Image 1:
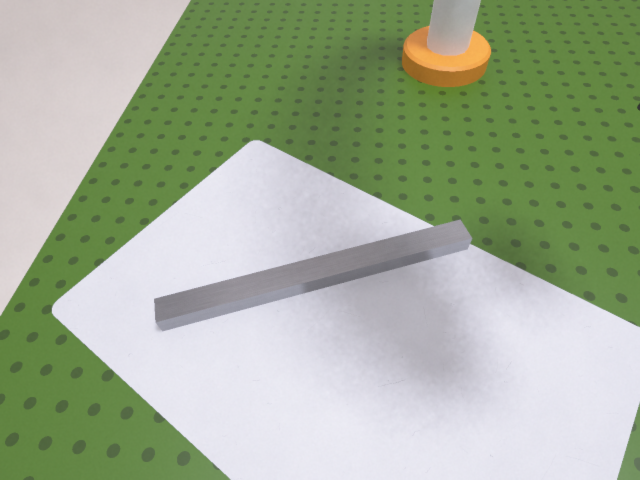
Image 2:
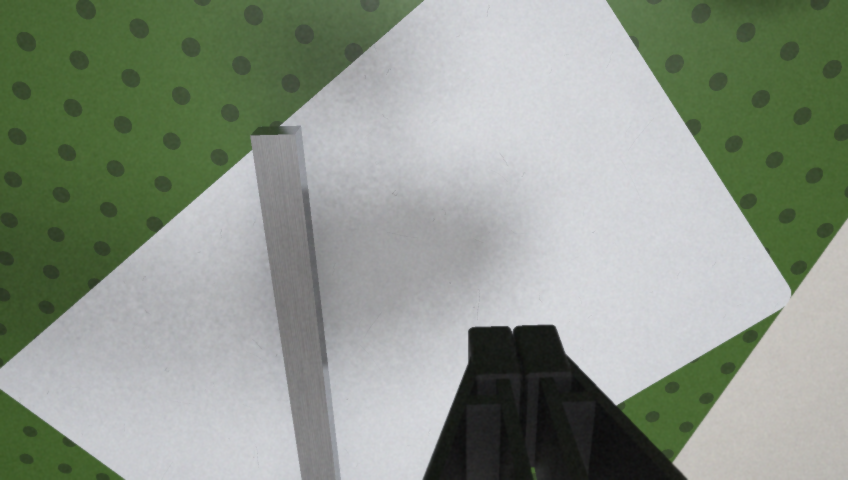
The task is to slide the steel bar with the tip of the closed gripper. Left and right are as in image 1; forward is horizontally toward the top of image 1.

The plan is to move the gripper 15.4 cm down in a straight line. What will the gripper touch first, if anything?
Nothing
